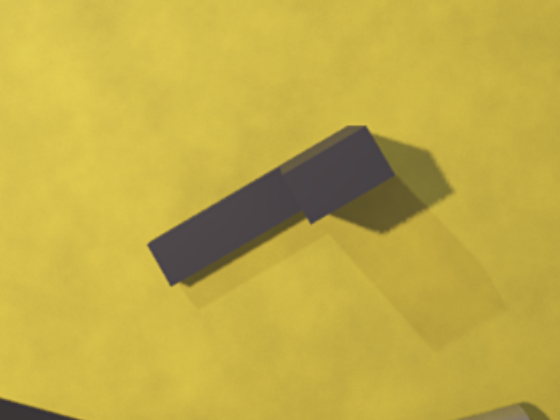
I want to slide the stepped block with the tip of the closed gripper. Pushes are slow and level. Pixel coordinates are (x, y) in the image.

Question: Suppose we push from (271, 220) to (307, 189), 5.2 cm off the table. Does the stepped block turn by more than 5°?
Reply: No.
